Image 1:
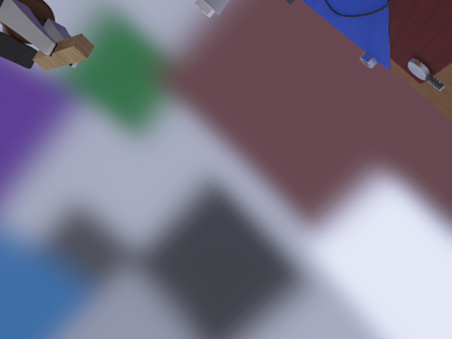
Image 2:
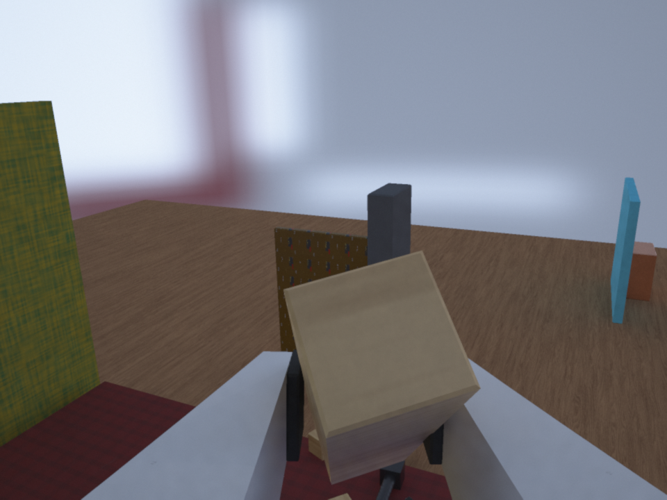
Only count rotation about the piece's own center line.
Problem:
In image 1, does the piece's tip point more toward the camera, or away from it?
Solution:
toward

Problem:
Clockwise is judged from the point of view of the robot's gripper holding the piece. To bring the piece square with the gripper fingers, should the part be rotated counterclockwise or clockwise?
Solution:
clockwise

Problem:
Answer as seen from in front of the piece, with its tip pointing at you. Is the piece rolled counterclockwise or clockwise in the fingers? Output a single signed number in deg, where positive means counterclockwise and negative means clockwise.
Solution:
-18.3
